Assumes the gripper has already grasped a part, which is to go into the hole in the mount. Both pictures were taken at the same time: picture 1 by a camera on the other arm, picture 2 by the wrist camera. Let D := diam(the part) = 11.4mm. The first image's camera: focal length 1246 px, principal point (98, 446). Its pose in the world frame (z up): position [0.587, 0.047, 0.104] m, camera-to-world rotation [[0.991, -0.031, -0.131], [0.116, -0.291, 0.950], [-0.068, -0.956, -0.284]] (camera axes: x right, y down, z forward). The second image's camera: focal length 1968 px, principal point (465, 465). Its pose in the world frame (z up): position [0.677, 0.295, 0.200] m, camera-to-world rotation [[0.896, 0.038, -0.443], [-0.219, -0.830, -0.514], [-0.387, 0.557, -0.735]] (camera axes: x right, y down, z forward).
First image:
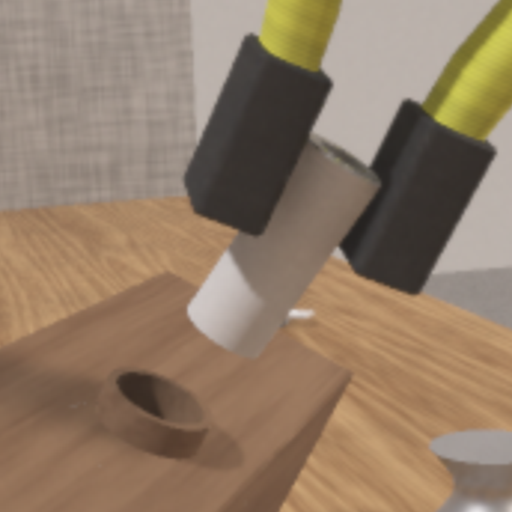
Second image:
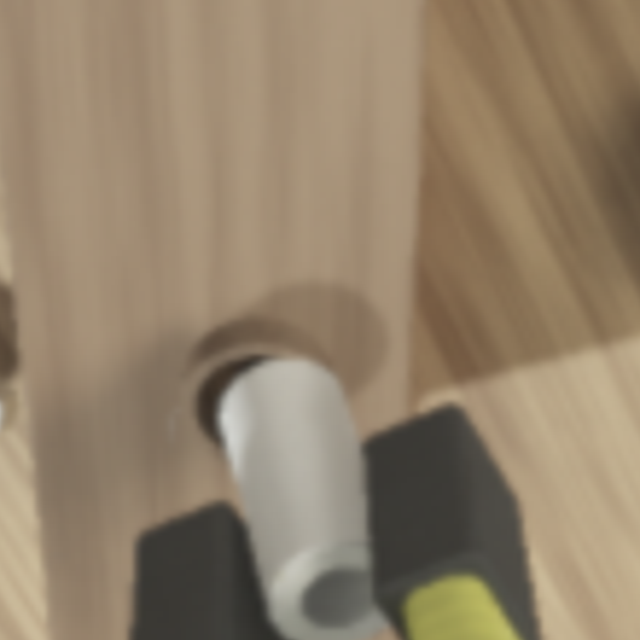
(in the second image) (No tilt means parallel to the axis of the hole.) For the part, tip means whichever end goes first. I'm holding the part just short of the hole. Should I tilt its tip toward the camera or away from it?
Toward the camera.

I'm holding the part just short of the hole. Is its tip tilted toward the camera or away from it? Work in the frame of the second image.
Away from the camera.
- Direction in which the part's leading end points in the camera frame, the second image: [-0.24, -0.58, 0.78]
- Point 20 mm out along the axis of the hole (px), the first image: (223, 263)
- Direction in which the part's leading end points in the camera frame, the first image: [-0.50, 0.75, 0.43]

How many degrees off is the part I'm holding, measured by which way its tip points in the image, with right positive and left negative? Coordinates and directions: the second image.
-8°

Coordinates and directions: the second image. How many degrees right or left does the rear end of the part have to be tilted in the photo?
8° left.
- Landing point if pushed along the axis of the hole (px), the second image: (282, 349)
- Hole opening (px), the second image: (258, 407)
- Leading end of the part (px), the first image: (223, 331)
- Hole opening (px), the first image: (160, 397)

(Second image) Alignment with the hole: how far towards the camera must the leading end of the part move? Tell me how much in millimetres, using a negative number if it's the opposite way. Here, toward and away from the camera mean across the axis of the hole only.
-6.9
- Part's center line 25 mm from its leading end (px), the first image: (334, 171)
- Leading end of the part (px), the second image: (284, 411)
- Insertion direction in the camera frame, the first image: [-0.37, 0.82, 0.44]
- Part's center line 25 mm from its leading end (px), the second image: (334, 582)
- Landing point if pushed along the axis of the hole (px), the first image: (193, 393)

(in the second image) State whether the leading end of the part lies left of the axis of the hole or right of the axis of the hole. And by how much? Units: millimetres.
Right, 2.4 mm

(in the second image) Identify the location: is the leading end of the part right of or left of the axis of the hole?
Right

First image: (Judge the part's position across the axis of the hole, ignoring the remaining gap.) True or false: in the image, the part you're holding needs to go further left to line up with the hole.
True

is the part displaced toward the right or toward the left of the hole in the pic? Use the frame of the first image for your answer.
toward the right
